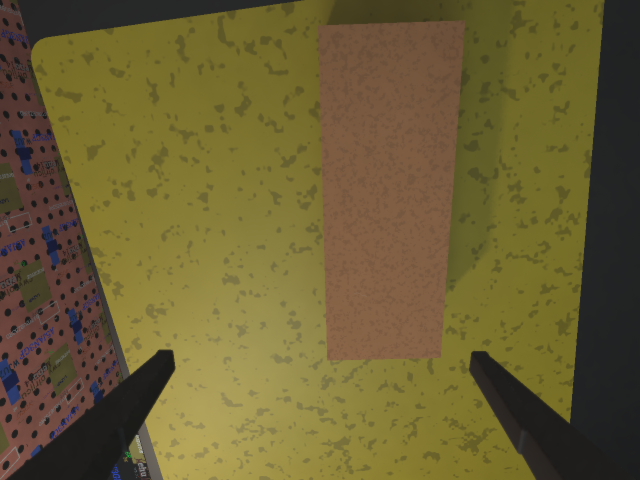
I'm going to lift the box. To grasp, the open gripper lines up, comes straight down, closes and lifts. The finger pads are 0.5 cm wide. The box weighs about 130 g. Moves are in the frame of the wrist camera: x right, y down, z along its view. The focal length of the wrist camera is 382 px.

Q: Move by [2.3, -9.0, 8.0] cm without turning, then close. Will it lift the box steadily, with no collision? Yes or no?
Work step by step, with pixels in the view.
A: Open fingertips: [270, 152] and [453, 152]
Their height above the table: 2.1 cm
Way in: clear.
The fingers overlap it by 2.4 cm from their tips.
Width at the pads: 6.5 cm
Once gripped, the pads press on it about 5° from head-on.
Weight: about 130 g
Center of mass: [380, 204], 2.9 cm horizontally from the middle of where it's gripped
The pads can hold that.
Answer: Yes
